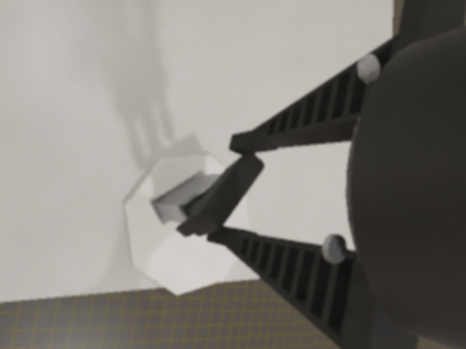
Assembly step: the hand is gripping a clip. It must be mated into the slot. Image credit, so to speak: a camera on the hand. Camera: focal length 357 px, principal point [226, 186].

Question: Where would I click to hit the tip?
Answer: [196, 212]
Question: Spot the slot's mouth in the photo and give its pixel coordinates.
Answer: [207, 197]
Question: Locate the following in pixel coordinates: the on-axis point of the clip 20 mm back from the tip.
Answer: [209, 204]
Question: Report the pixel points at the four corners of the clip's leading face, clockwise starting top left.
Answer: [206, 188], [216, 197], [185, 238], [174, 229]
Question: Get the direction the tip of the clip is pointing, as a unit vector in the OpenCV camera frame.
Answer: [-0.36, 0.25, 0.90]
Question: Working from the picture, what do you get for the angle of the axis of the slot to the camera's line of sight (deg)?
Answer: 30
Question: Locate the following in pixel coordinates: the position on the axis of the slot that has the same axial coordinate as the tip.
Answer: [215, 198]
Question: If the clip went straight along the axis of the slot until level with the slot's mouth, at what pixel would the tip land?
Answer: [189, 211]
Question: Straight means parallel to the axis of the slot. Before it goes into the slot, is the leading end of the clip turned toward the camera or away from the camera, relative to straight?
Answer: away
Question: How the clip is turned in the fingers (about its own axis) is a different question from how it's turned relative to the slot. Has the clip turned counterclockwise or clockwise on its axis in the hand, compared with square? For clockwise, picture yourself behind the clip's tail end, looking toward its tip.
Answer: Clockwise
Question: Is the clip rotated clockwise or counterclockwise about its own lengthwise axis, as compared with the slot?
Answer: Counterclockwise
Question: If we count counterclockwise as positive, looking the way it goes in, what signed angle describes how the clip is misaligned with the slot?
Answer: 17°
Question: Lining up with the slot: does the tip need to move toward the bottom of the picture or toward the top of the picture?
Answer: Up
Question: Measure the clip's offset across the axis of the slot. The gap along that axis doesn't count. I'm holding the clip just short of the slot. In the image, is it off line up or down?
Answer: down
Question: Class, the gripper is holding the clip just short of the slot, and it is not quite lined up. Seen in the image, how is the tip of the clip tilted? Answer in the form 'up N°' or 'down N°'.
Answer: down 13°
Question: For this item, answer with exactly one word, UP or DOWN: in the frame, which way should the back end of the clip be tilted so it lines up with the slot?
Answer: DOWN
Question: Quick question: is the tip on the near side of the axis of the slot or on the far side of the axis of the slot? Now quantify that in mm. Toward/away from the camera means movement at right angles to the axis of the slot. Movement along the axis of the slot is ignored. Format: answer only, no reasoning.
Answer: 9.8 mm to the near side
